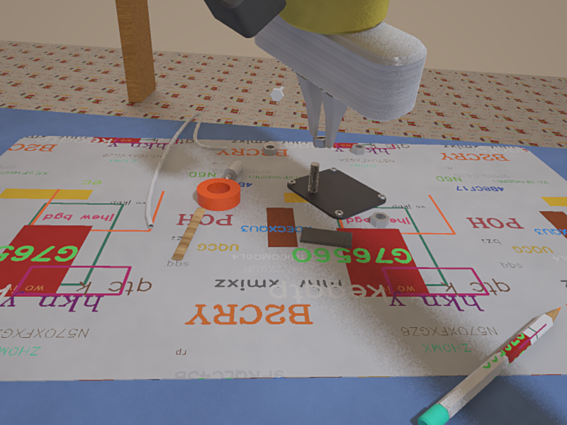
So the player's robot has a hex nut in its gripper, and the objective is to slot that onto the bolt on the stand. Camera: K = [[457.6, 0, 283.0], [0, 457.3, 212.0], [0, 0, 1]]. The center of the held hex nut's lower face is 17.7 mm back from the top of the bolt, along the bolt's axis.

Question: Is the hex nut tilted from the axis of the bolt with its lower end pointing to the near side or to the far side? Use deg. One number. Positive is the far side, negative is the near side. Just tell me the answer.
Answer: -8.8
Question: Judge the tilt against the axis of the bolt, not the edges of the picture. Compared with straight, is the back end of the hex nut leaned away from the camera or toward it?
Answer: Away from the camera
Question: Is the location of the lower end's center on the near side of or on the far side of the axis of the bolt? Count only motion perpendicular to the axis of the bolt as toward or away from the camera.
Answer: Near side
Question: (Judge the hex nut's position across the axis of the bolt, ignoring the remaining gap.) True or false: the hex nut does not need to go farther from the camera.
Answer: False
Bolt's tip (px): [315, 163]
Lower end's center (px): [321, 146]
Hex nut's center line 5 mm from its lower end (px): [321, 140]
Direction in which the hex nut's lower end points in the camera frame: [0.05, 0.93, 0.38]
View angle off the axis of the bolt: 64.9 degrees
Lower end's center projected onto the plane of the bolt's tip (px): [319, 165]
